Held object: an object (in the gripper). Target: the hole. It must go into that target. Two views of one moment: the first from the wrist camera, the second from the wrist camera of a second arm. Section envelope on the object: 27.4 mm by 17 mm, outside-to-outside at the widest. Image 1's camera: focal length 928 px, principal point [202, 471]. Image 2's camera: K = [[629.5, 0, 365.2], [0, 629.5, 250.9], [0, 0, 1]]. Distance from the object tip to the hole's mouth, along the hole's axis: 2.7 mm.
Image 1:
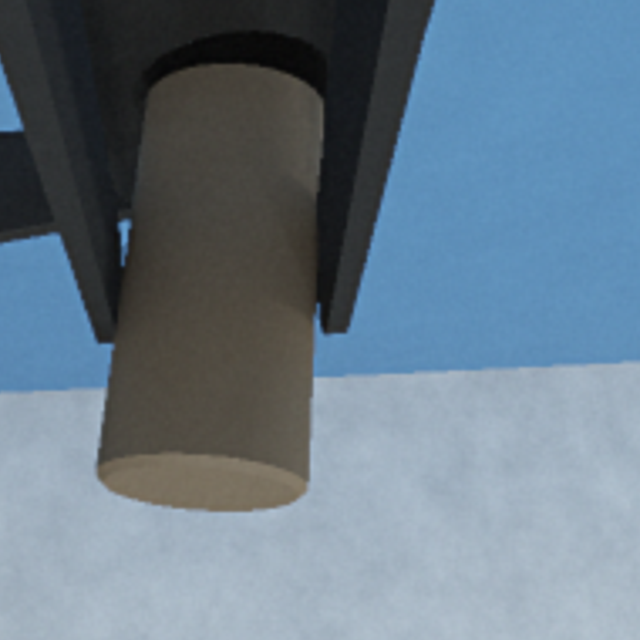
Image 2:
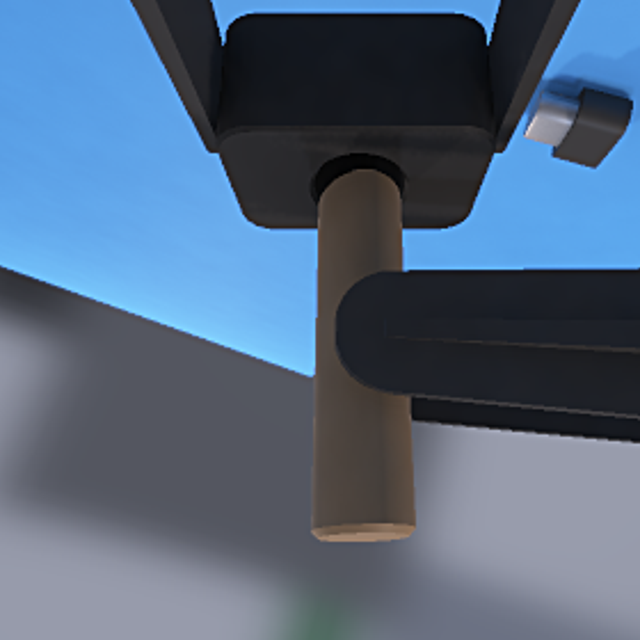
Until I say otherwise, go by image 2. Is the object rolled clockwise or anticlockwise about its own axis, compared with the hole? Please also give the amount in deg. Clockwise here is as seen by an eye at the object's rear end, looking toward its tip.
Clockwise, 8°

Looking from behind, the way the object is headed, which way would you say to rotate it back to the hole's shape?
Counterclockwise.

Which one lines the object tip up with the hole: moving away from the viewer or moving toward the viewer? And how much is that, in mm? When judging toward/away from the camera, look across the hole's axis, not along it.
Toward, 0.2 mm

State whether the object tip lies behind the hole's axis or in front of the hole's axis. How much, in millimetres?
Behind, 0.2 mm

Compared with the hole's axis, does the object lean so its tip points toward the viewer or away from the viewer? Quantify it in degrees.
Away, 6°

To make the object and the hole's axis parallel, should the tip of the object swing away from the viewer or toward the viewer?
Toward

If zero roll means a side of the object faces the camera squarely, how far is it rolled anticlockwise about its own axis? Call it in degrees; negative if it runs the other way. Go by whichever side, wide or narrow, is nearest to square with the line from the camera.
-8
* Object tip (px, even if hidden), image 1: [235, 102]
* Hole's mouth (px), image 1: [233, 88]
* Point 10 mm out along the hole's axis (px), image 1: [235, 138]
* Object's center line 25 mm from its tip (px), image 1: [223, 234]
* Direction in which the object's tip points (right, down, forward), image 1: [0.08, -0.92, 0.39]
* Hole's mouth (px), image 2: [359, 190]
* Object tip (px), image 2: [358, 202]
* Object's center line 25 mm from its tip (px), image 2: [360, 312]
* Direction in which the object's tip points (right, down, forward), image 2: [-0.01, -0.89, 0.46]
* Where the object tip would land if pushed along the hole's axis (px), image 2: [358, 191]
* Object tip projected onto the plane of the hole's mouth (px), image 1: [234, 89]

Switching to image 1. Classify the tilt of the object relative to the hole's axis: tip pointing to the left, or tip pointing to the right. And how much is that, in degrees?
Right, 6°

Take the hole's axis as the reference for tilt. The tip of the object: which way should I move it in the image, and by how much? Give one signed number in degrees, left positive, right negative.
6°
